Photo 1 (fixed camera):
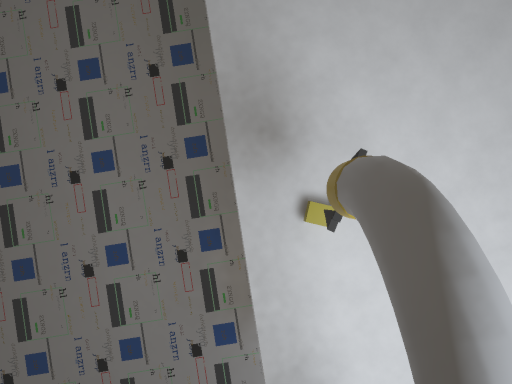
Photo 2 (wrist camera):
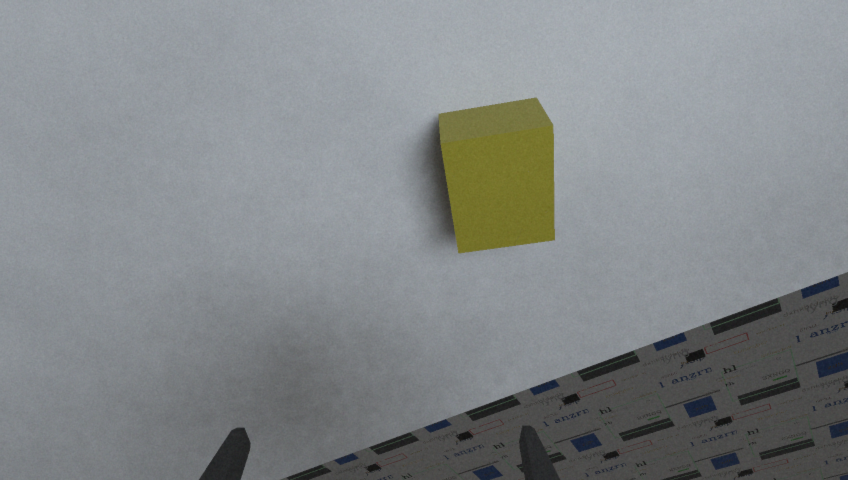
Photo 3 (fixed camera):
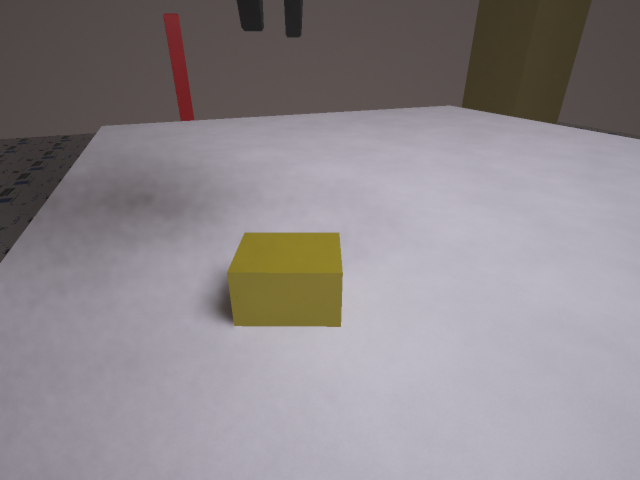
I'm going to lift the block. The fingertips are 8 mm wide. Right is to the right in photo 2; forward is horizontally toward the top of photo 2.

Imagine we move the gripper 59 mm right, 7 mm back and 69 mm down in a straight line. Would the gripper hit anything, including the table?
No
